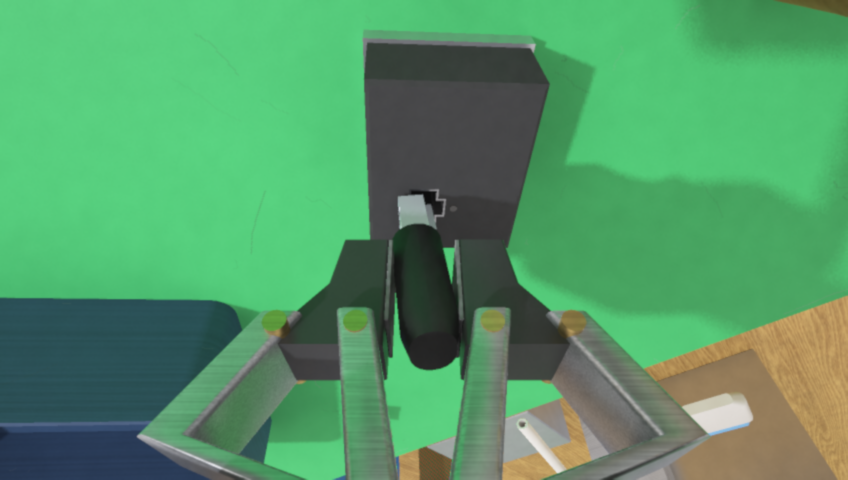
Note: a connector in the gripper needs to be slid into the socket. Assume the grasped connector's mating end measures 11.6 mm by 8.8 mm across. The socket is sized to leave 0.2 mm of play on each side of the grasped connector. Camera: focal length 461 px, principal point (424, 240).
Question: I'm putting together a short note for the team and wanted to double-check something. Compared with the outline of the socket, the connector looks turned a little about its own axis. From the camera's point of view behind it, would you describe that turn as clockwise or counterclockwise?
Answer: Counterclockwise
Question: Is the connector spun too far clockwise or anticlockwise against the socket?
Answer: anticlockwise
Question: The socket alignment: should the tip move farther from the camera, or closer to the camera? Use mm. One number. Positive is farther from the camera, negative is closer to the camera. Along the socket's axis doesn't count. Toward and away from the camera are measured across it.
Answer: 0
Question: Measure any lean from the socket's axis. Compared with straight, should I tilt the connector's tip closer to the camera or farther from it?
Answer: Closer to the camera.
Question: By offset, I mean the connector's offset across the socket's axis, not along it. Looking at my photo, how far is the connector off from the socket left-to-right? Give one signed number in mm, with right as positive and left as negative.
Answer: -3 mm
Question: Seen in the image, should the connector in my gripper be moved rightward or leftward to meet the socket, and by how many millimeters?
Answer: Rightward, 3 mm
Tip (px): (410, 213)
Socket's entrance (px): (422, 207)
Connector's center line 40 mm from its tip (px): (428, 323)
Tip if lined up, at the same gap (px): (423, 213)
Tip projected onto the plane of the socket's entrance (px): (410, 207)
